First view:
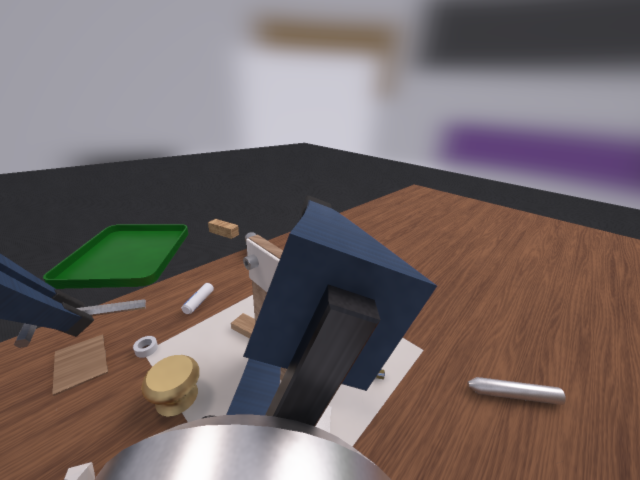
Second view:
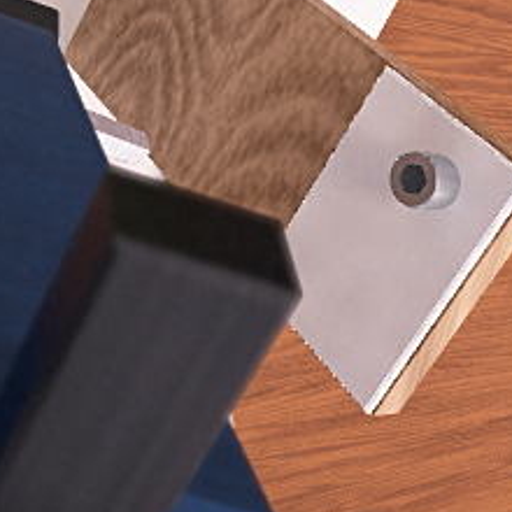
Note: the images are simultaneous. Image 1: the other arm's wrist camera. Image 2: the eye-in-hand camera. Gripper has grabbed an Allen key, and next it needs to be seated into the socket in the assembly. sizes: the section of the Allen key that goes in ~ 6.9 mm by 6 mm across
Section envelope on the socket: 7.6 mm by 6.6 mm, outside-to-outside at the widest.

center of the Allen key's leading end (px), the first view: [145, 303]
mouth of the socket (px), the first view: [246, 263]
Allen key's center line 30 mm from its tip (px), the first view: [94, 310]
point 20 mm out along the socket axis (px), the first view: [226, 271]
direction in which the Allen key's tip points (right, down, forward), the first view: [0.85, -0.04, 0.52]
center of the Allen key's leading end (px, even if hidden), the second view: [135, 147]
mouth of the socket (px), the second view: [412, 179]
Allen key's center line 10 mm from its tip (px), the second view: [105, 136]
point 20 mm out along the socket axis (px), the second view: [360, 173]
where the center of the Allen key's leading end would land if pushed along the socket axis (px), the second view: [410, 178]
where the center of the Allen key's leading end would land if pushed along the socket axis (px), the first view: [246, 264]
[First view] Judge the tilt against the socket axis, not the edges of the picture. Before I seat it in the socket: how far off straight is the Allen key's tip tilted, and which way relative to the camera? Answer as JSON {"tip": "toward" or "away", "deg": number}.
{"tip": "toward", "deg": 7}
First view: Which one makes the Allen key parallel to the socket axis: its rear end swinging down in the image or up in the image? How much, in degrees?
down, 16°
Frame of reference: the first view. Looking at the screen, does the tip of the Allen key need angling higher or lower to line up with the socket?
Higher
